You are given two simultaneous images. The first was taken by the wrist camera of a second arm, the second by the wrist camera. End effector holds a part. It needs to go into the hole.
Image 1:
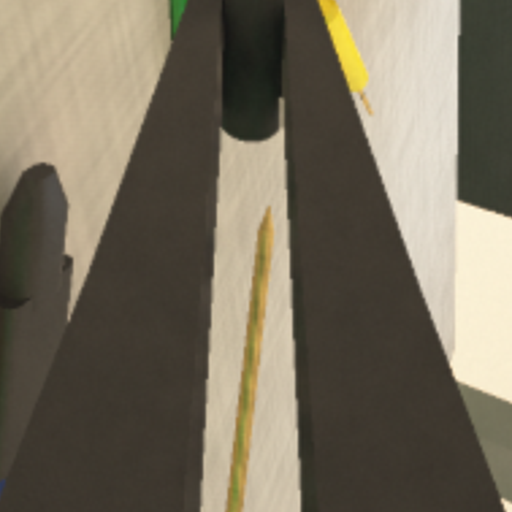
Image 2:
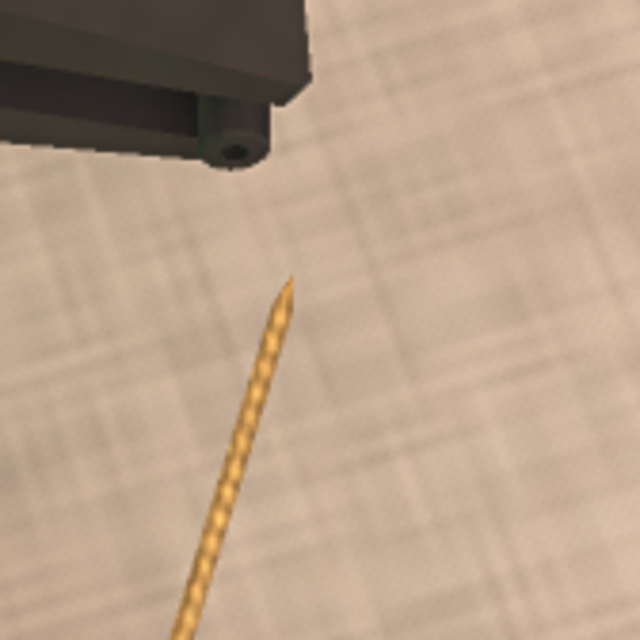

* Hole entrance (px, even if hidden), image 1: (250, 127)
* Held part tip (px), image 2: (292, 277)
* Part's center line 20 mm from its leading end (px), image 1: (249, 374)
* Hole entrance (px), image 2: (234, 153)
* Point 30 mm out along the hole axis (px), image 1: (243, 351)
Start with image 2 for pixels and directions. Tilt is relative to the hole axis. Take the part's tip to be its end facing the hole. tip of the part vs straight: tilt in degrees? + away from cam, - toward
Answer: +4°
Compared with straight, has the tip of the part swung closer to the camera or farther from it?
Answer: farther
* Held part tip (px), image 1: (269, 205)
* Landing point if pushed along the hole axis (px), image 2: (289, 149)
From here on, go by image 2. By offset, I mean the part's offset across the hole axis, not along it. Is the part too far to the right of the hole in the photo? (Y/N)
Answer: Y
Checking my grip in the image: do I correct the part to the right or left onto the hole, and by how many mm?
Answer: Left, 5.2 mm
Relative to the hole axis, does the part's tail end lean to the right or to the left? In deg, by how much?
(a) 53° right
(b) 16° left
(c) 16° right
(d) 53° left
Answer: b
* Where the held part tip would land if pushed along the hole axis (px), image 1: (272, 109)
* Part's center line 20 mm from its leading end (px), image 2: (232, 472)
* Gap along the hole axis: 13.0 mm
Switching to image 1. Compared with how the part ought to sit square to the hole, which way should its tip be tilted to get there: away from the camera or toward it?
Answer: Toward it
